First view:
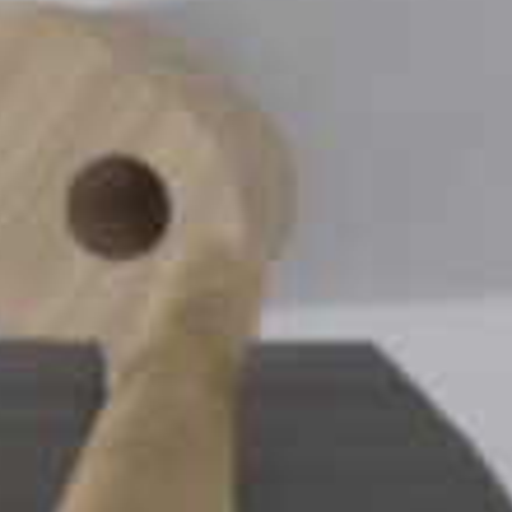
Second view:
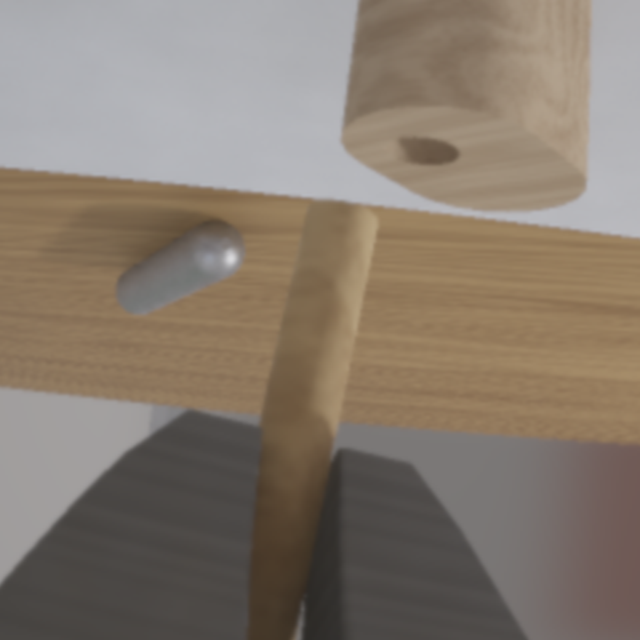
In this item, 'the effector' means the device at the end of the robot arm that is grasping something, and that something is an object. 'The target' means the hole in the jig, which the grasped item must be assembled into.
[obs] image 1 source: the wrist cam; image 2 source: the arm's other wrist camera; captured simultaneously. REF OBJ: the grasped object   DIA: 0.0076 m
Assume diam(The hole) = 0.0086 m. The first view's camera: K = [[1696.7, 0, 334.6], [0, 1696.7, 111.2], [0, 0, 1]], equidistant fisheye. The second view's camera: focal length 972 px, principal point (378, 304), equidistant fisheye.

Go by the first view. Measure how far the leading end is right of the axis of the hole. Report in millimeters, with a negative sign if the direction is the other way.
9.5
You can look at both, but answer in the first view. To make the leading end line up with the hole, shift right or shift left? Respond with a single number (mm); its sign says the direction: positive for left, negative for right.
9.5
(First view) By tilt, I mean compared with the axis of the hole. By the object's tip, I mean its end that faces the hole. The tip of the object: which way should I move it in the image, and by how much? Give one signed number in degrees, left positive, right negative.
-6°
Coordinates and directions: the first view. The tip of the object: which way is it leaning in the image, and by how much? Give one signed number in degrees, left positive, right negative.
6°
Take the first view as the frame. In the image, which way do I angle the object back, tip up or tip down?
Tip down
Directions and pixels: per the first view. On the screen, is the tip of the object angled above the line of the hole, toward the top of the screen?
Yes
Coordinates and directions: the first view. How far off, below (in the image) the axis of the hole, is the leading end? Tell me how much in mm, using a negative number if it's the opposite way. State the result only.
4.8
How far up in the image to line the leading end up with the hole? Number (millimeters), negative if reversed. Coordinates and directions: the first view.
4.8
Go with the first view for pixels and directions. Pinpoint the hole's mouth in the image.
(117, 208)
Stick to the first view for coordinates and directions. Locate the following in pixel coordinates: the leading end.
(211, 291)
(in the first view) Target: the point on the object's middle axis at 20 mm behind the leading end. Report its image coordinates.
(187, 372)
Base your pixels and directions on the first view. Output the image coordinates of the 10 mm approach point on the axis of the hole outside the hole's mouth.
(85, 220)
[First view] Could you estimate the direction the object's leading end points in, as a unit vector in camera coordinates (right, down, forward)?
[0.00, -0.14, 0.99]
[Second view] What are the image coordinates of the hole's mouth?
(423, 151)
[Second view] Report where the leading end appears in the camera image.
(342, 216)
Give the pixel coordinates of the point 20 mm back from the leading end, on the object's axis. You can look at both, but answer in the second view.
(303, 398)
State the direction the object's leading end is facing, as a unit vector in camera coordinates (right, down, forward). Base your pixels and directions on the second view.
[0.18, -0.92, 0.35]
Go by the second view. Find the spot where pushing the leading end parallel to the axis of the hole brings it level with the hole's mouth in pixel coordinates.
(353, 120)
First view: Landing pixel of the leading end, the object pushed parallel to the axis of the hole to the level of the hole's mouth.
(237, 271)
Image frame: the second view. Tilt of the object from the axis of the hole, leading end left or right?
right
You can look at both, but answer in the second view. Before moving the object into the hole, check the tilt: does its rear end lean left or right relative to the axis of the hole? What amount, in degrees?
5° left
